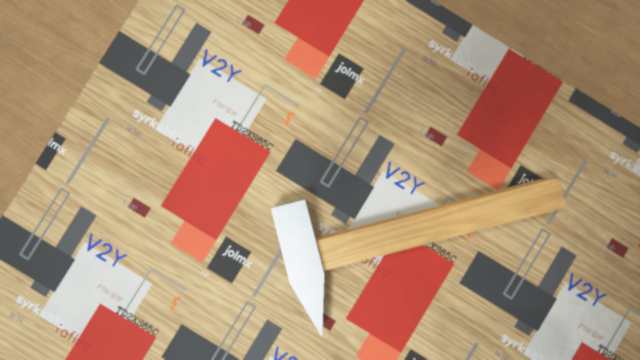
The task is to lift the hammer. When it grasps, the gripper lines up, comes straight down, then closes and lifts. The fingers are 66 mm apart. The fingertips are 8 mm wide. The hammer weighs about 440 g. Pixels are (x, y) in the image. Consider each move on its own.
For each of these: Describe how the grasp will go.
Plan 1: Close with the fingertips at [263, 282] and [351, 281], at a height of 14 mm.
It's held firmly, and lifts cleanly.
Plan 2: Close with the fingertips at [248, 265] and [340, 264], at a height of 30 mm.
The fingers miss it, and close on air.
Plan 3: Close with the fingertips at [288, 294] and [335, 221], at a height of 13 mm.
It's held firmly, and lifts cleanly.
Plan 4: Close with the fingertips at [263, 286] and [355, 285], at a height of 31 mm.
The fingers miss it, and close on air.
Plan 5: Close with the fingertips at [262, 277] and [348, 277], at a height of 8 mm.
It's held firmly, and lifts cleanly.
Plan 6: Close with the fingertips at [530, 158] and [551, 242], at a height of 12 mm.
It swings in the fingers, since they grip too far from its center of mass.
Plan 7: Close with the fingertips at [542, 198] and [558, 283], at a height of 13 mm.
A finger hits the hammer on the way in.
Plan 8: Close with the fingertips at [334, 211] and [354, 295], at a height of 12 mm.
It's held firmly, and lifts cleanly.
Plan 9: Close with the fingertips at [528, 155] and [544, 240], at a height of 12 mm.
It swings in the fingers, since they grip too far from its center of mass.
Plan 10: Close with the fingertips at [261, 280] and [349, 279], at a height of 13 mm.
It's held firmly, and lifts cleanly.
